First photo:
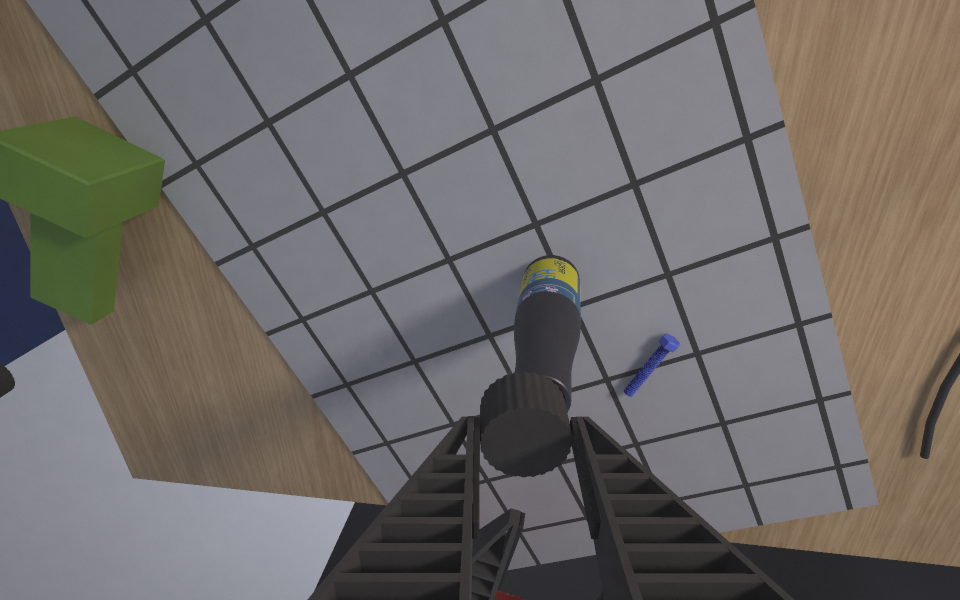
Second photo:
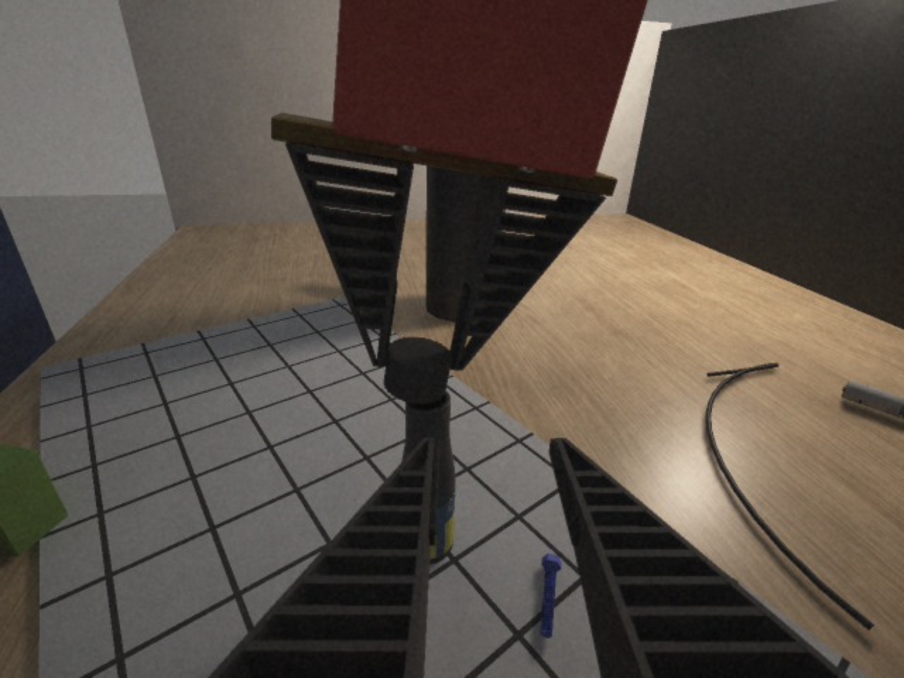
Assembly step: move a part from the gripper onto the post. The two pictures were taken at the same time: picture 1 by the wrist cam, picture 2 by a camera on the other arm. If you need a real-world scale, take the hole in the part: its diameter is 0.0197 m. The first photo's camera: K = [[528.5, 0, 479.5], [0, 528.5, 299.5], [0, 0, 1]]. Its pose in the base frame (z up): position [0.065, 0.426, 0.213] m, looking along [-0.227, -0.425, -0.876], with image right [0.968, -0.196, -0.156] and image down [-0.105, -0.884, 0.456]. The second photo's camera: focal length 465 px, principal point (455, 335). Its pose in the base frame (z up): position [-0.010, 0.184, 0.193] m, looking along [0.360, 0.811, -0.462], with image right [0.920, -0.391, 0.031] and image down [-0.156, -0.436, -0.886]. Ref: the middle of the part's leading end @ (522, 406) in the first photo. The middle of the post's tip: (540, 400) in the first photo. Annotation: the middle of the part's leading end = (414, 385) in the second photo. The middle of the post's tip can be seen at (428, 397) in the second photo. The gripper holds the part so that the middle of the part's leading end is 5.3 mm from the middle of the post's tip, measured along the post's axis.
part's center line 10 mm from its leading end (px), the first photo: (524, 429)
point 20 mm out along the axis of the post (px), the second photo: (428, 354)
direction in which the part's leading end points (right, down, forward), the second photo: [-0.18, 0.88, 0.43]
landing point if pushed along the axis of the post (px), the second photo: (414, 396)
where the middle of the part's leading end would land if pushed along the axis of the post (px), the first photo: (523, 395)
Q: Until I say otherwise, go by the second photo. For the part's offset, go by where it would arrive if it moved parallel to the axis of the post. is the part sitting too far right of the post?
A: no
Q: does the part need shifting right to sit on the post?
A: yes
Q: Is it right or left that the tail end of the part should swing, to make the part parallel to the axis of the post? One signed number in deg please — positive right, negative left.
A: -9
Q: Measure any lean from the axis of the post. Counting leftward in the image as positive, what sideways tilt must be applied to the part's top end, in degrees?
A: 9°
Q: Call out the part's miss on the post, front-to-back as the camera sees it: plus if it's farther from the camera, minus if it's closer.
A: +0.7 mm
